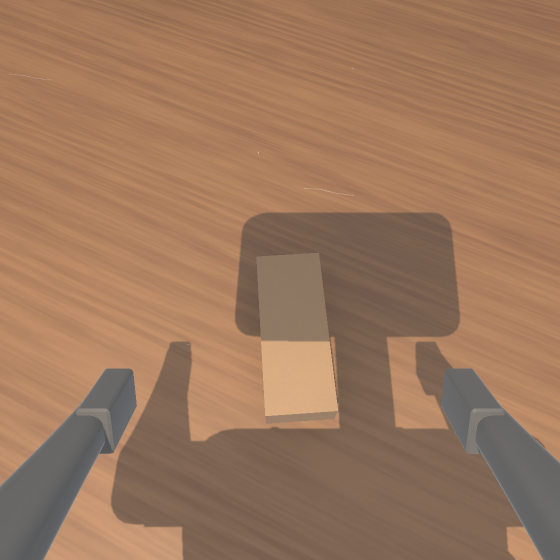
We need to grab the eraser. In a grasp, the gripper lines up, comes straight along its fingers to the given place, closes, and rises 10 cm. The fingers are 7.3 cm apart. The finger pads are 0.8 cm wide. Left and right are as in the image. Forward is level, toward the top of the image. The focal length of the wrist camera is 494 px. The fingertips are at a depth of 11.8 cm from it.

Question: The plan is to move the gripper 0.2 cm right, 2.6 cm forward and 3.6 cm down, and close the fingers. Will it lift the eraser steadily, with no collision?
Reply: Yes

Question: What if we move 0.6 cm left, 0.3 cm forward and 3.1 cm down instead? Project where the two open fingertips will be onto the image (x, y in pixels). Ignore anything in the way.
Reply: [143, 403] and [389, 403]

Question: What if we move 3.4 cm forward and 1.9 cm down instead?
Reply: [166, 291] and [407, 291]

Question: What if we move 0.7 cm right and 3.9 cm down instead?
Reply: [191, 419] and [428, 419]

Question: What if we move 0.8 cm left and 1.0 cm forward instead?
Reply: [109, 346] and [404, 346]

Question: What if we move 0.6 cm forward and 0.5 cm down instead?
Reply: [143, 368] and [433, 368]
